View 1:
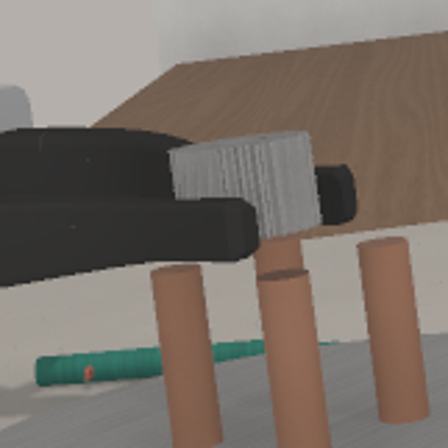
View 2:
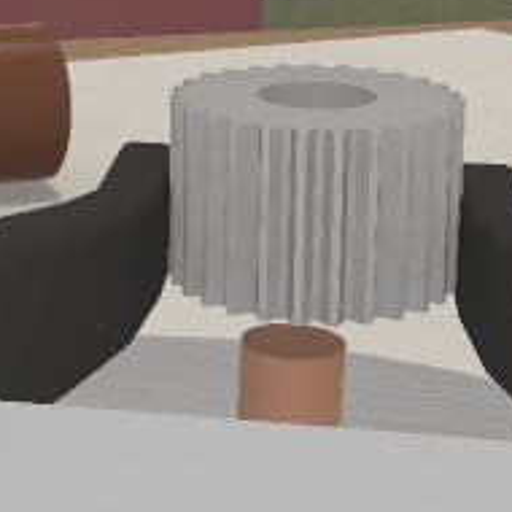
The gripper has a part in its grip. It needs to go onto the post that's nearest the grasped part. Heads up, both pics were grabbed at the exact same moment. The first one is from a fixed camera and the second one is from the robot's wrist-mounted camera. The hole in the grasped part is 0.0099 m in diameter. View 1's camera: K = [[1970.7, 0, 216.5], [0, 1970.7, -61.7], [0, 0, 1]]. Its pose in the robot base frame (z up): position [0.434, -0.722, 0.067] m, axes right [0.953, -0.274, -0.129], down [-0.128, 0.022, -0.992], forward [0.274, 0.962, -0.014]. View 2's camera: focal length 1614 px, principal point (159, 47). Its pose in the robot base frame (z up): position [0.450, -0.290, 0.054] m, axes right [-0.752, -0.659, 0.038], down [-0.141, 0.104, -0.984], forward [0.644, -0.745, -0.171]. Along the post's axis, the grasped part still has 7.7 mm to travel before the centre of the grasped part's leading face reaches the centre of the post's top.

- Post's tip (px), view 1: (282, 274)
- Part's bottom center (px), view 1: (251, 231)
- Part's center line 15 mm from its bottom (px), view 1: (239, 144)
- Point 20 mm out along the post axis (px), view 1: (267, 158)
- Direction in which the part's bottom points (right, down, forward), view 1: [0.14, 0.99, -0.03]
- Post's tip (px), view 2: (293, 341)
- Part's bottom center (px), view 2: (312, 273)
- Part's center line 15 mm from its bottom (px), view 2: (316, 101)
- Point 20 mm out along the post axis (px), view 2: (305, 120)
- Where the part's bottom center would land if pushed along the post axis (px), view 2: (307, 359)
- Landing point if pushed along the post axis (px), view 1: (257, 276)
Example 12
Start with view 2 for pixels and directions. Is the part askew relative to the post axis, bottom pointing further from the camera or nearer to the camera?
Further
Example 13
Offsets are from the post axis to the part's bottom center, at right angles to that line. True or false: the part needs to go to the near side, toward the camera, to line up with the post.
False
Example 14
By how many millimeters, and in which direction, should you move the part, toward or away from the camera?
4.4 mm away from the camera
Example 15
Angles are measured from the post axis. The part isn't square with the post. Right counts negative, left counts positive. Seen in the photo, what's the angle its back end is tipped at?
2°
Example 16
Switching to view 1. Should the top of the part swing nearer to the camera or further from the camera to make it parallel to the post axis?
Nearer
